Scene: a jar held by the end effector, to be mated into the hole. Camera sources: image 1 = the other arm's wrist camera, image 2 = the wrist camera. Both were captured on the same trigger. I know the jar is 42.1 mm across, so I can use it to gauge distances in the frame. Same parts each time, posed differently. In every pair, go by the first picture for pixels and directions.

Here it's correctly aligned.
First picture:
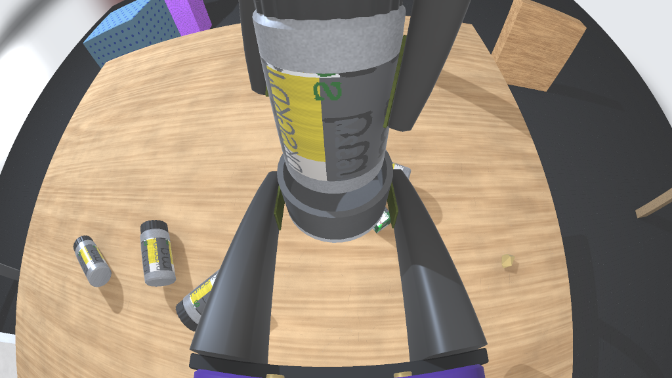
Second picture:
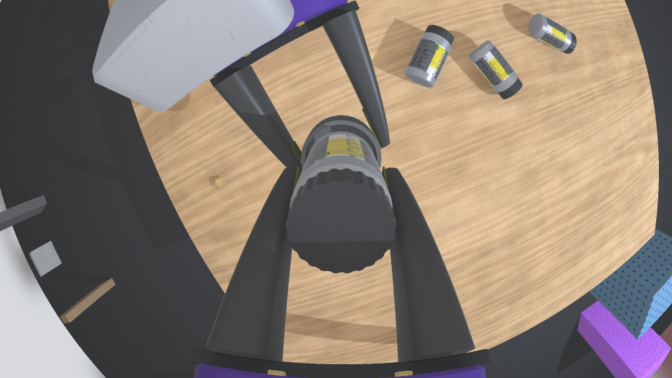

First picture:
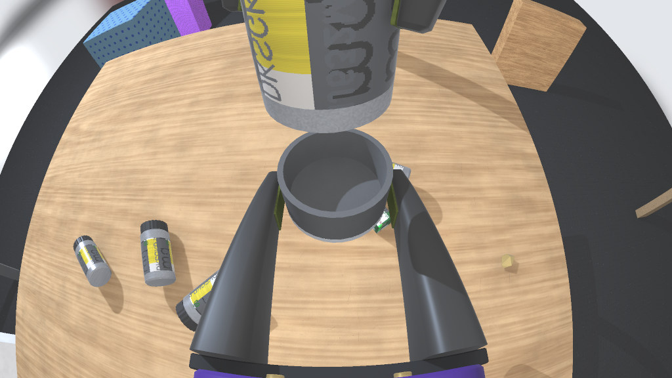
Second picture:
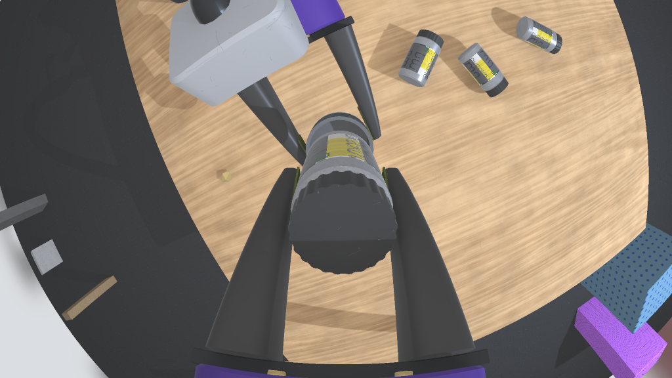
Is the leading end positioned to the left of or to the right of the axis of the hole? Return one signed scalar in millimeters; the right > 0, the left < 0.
-2
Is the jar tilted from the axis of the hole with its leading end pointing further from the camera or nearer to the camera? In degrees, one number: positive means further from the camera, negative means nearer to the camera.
-1
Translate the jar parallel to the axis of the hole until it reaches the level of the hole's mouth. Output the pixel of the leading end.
(331, 170)
